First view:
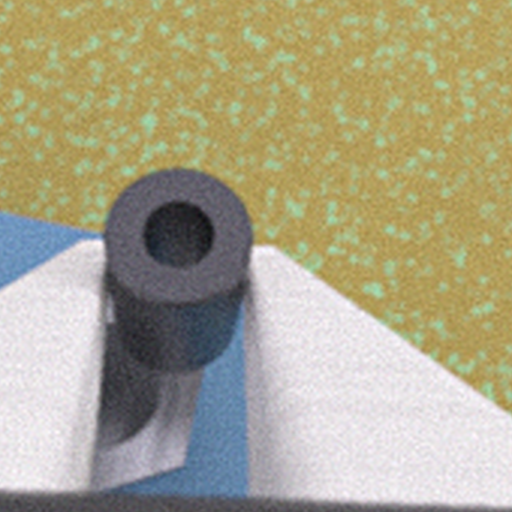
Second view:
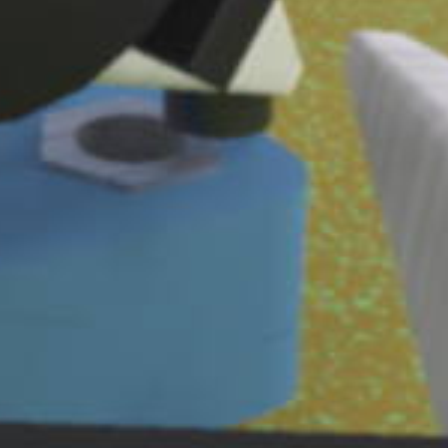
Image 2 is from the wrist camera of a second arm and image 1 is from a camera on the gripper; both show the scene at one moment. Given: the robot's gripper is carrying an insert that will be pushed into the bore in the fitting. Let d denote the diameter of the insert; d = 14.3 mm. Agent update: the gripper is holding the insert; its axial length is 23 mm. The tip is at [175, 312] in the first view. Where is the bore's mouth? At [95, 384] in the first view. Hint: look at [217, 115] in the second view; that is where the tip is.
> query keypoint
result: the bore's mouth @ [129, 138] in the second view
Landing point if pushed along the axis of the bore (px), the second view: [216, 145]
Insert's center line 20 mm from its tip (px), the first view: [178, 247]
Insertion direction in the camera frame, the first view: [-0.02, 0.41, 0.91]
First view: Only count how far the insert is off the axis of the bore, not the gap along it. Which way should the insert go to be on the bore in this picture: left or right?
left
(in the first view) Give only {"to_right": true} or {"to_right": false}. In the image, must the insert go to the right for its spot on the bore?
{"to_right": false}
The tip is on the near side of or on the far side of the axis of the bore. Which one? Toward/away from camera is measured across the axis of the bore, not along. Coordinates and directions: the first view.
Far side
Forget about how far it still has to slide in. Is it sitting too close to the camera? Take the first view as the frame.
No
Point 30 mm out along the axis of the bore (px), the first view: [78, 295]
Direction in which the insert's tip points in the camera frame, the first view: [-0.02, 0.40, 0.92]
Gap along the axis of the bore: 4 mm
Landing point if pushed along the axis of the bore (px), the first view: [175, 324]
